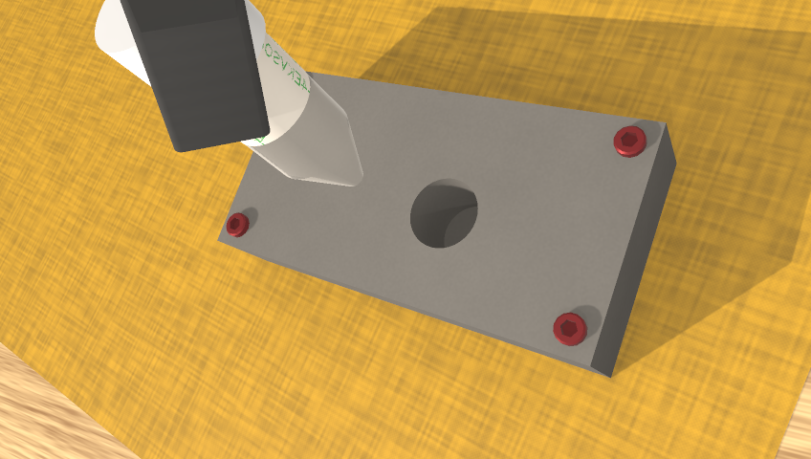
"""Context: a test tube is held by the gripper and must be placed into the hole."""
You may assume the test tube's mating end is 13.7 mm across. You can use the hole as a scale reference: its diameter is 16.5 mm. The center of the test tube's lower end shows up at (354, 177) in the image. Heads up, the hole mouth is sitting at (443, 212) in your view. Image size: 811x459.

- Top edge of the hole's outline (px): (442, 179)
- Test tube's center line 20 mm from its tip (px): (281, 113)
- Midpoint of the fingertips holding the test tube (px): (210, 69)
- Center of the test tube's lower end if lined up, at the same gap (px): (351, 139)
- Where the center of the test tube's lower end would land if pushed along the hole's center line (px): (447, 243)
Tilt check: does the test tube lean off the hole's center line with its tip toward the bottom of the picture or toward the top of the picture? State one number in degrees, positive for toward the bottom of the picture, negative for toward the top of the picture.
8.1
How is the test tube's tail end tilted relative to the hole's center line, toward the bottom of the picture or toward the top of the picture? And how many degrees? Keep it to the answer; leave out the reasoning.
Up, 8.1°
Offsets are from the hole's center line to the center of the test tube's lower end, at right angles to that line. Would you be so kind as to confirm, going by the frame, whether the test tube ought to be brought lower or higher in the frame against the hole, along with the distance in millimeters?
Higher, 7.3 mm
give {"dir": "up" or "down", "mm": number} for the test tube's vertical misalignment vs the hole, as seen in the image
{"dir": "down", "mm": 7.3}
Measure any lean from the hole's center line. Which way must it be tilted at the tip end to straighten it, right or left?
left
